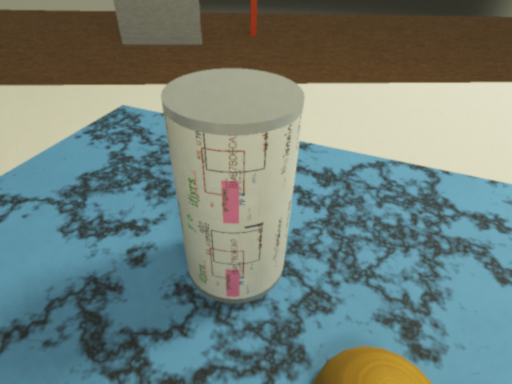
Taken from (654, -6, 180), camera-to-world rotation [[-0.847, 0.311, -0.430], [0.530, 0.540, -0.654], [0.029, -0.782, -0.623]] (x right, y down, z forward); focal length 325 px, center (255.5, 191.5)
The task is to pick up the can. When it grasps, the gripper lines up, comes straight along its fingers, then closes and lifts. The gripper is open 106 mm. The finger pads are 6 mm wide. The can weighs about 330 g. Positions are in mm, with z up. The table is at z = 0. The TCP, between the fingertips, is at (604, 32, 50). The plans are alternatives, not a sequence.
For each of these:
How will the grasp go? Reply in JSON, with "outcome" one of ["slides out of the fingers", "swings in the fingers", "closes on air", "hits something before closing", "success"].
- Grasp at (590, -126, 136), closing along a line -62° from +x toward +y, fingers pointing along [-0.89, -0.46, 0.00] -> {"outcome": "closes on air"}
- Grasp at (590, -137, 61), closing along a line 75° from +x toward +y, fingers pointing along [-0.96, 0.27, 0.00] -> {"outcome": "success"}
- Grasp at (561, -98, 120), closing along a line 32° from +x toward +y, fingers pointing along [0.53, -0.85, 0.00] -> {"outcome": "closes on air"}
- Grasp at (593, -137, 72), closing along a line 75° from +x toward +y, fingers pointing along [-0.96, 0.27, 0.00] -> {"outcome": "success"}
